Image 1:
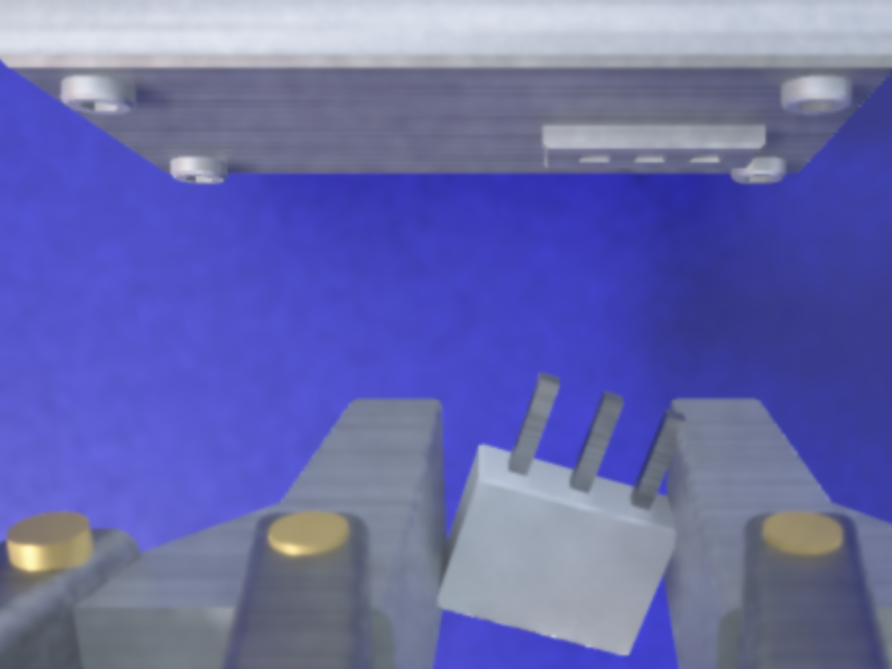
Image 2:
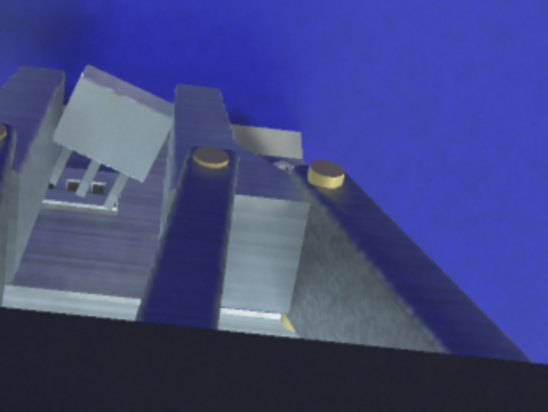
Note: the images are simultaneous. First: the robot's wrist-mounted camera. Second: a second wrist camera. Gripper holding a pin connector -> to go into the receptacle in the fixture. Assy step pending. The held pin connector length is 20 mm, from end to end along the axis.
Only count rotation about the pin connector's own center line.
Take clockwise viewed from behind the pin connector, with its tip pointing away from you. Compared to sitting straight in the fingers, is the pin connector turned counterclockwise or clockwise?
clockwise
